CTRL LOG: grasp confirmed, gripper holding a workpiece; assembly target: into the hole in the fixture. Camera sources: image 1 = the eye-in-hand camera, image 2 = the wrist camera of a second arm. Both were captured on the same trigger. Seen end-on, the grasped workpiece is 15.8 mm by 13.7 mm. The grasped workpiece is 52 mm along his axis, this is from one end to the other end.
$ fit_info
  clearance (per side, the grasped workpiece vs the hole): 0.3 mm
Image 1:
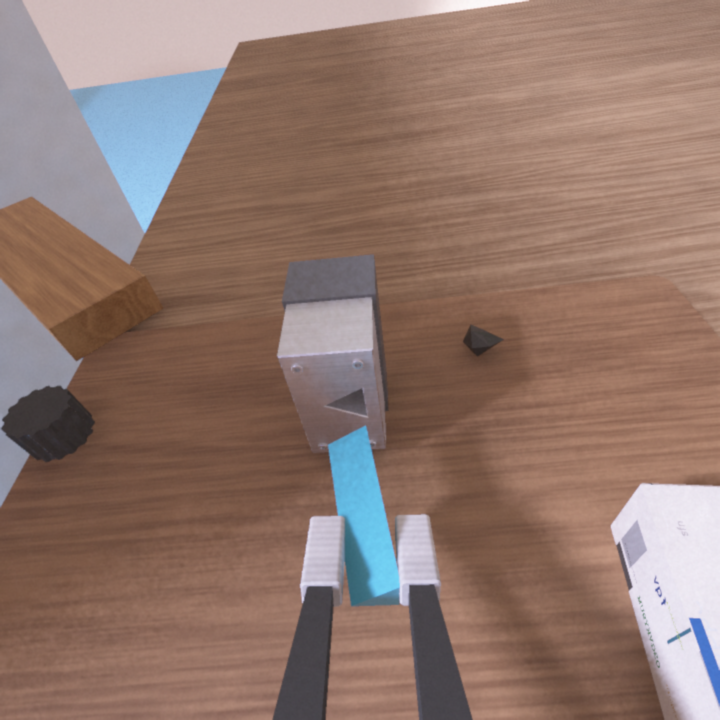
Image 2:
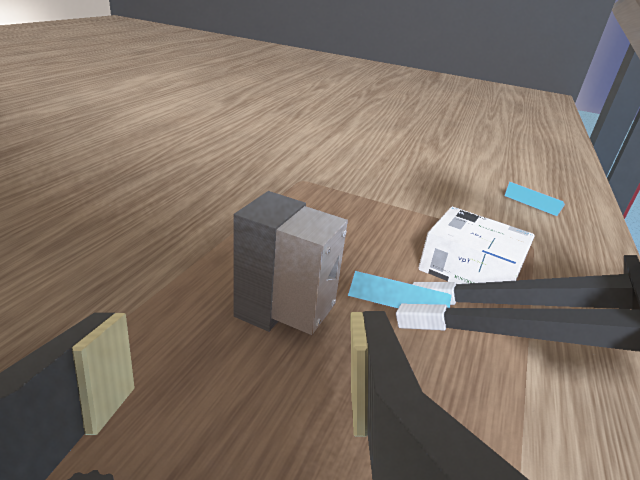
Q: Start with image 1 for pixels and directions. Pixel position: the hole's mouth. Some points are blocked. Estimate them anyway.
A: [351, 404]
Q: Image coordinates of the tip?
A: [353, 440]
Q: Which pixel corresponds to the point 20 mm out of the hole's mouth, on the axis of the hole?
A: [350, 452]
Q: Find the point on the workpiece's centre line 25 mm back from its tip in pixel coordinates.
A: [366, 506]
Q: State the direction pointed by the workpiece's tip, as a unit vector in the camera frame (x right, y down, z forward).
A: [-0.18, -0.70, 0.69]
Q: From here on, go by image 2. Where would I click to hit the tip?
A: [351, 287]
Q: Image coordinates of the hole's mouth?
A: [334, 270]
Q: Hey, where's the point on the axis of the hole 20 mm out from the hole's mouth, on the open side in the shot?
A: [368, 283]
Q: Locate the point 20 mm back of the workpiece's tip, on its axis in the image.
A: [387, 296]
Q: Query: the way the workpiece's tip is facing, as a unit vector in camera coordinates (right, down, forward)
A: [-0.96, -0.22, 0.19]
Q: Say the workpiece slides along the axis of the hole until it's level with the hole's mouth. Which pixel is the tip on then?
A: [332, 280]
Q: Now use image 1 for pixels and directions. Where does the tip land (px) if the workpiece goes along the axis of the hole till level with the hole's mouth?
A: [354, 414]
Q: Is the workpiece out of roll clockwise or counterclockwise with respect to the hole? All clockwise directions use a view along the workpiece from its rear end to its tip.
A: Clockwise
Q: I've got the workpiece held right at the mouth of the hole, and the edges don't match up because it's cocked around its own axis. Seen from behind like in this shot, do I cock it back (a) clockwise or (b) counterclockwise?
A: b
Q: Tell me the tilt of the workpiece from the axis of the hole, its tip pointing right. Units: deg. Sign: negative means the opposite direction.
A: -10
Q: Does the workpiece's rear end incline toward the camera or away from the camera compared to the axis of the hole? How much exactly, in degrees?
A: Toward, 2°
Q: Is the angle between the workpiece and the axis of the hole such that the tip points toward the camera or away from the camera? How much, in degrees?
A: Away, 2°
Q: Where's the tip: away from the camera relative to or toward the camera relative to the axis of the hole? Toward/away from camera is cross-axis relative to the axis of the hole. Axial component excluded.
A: Away
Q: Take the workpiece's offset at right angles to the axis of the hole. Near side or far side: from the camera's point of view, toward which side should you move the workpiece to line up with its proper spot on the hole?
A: Near side
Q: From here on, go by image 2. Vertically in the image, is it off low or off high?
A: Low
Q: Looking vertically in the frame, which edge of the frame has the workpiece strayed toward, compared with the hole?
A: The bottom edge
